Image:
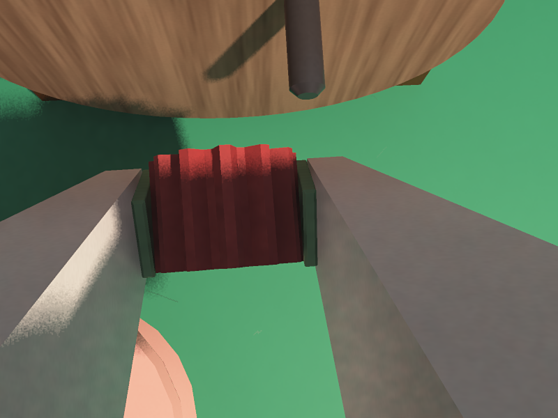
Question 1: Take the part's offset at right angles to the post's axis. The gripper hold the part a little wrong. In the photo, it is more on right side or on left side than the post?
Left side

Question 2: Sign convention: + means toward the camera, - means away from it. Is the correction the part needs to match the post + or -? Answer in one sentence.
The correction is -.

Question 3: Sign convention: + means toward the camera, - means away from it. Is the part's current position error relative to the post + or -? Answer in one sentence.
The error is +.

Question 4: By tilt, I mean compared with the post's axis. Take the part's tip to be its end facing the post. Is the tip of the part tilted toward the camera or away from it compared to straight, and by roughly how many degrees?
Toward the camera, 6°
